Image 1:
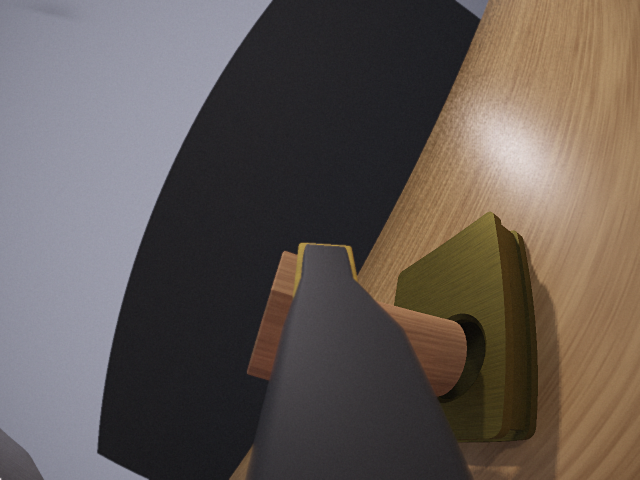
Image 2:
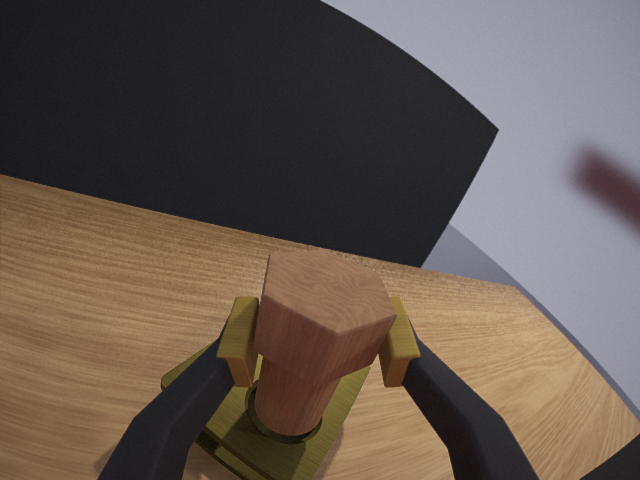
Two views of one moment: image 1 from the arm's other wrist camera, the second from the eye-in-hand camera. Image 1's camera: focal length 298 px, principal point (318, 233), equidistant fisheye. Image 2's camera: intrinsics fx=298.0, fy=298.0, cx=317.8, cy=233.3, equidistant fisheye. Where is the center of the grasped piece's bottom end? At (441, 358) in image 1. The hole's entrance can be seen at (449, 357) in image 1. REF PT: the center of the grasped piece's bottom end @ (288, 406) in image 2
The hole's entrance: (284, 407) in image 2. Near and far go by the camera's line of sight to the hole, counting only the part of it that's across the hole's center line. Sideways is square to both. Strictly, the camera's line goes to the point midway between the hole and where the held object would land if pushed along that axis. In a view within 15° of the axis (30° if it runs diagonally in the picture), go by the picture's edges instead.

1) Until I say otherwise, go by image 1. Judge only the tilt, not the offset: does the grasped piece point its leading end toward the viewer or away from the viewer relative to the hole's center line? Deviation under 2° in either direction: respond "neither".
Toward
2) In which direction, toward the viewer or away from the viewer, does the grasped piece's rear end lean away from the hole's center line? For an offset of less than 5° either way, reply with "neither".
Away
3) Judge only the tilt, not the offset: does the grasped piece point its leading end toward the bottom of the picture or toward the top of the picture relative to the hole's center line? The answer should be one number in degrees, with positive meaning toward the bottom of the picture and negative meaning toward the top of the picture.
-8
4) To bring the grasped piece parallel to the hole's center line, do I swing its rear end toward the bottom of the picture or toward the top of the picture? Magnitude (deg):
Up, 8°
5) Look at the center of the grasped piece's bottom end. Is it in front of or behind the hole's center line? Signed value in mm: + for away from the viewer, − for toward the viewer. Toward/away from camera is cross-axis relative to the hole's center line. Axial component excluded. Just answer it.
-1.6
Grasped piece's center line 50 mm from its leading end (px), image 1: (320, 331)
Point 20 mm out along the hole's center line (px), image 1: (413, 344)
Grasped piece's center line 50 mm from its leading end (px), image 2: (314, 330)
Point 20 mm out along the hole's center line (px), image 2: (300, 386)
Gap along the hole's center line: 5.4 mm
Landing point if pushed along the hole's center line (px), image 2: (284, 411)
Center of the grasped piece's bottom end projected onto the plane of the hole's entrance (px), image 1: (450, 361)
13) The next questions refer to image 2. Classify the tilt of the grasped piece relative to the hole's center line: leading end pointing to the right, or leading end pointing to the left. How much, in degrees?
Right, 9°
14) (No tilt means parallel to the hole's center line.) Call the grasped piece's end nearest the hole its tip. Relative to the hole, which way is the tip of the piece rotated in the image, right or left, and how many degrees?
Right, 9 degrees
